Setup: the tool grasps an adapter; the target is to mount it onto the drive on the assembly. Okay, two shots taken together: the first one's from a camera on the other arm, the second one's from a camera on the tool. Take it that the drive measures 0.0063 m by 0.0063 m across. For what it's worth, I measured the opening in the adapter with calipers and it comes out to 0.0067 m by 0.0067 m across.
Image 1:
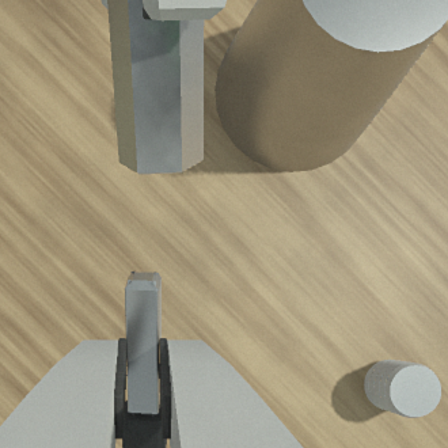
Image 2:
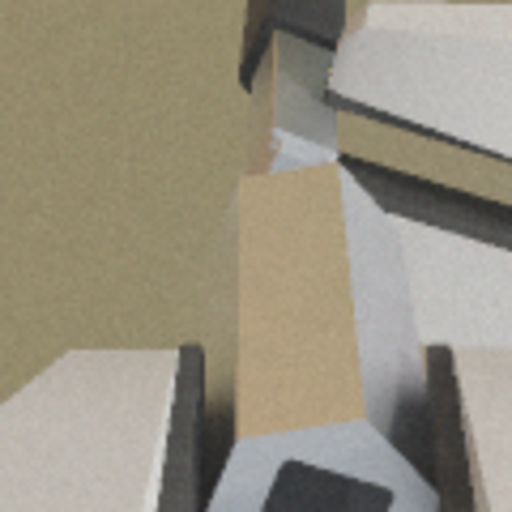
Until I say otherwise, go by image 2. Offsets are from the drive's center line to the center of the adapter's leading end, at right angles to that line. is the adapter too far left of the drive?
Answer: no
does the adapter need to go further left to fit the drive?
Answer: yes
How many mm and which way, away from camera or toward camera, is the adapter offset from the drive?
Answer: 3.0 mm toward the camera.
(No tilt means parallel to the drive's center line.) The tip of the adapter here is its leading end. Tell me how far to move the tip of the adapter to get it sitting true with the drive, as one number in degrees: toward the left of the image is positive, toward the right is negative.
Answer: -2°
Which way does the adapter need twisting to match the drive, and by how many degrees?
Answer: Clockwise, 3°
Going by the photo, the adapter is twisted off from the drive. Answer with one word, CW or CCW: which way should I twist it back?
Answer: CW
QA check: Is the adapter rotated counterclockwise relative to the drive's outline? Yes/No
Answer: Yes
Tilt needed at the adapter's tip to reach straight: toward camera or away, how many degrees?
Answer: Away, 3°
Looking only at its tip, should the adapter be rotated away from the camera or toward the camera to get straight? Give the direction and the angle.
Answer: Away from the camera, 3°
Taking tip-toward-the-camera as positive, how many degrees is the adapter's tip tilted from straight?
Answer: 3 degrees
